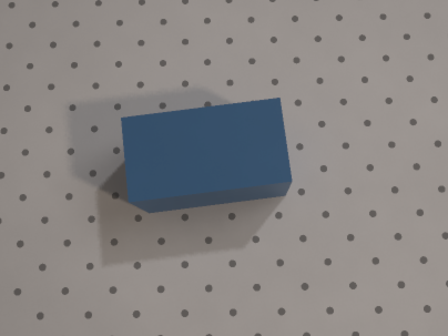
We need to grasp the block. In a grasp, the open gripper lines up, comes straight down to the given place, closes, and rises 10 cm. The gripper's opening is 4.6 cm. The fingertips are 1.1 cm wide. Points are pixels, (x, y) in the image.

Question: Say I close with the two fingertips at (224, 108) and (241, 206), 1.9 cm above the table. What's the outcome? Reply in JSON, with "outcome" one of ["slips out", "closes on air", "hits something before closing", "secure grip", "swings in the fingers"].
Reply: {"outcome": "secure grip"}
